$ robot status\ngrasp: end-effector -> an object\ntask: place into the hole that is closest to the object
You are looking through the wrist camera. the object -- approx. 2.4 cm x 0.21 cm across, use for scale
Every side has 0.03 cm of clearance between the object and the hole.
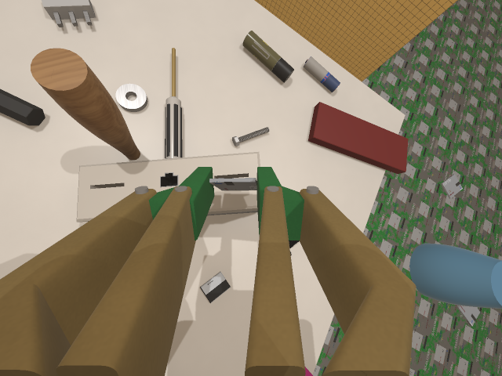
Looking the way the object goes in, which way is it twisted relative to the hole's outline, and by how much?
Clockwise, 4°
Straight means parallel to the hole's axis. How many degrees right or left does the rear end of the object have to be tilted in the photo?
3° right.
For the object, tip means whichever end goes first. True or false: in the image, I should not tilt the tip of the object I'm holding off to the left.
False
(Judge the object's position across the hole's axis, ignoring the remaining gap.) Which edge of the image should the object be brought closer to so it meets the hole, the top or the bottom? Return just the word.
top
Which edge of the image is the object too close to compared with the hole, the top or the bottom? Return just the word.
bottom
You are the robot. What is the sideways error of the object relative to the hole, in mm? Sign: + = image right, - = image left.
+7 mm
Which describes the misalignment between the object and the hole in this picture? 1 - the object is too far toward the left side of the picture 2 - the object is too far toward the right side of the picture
2
